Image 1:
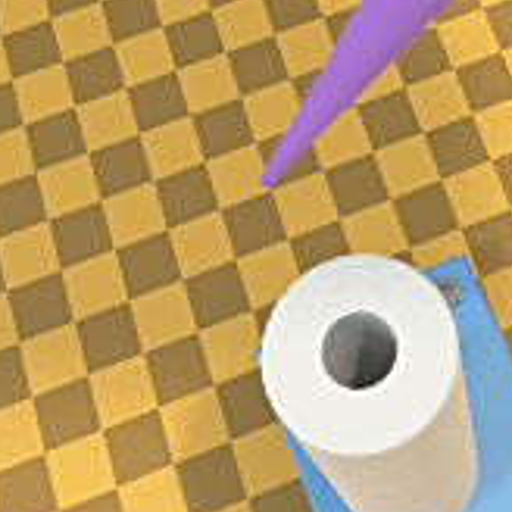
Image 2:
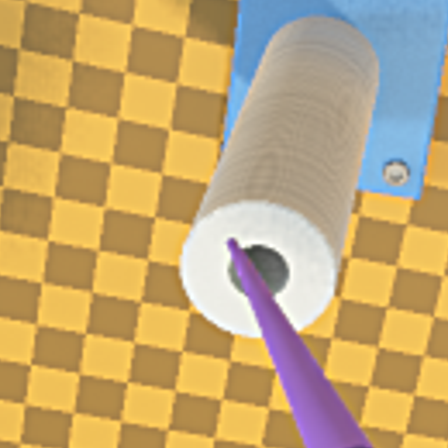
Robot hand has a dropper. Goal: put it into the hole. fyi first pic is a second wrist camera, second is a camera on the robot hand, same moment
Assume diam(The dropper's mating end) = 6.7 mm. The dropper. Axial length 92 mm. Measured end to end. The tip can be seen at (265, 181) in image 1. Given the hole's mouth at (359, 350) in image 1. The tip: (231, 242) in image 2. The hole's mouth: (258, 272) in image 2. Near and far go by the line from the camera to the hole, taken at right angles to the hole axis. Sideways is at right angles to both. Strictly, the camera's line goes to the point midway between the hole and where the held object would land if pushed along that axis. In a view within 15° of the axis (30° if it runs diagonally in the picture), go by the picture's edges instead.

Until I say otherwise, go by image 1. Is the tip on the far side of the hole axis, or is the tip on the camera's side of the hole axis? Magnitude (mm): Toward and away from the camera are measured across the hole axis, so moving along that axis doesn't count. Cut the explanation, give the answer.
far side, 14.5 mm
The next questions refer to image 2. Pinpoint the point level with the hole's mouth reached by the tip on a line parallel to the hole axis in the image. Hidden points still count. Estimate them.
(254, 176)
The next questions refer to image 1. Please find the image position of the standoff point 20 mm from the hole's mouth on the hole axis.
(339, 304)
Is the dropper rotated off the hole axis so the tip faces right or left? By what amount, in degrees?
left, 25°
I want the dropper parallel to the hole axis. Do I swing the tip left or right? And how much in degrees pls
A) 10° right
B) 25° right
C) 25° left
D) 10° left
B
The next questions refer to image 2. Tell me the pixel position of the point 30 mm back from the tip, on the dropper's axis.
(305, 384)
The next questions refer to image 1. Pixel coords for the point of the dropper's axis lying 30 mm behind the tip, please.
(366, 47)
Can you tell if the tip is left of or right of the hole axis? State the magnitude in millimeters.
left, 1.7 mm
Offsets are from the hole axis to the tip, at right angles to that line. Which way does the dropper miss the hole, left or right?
left
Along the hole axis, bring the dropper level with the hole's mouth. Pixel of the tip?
(293, 240)
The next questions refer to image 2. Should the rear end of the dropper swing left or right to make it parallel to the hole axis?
left
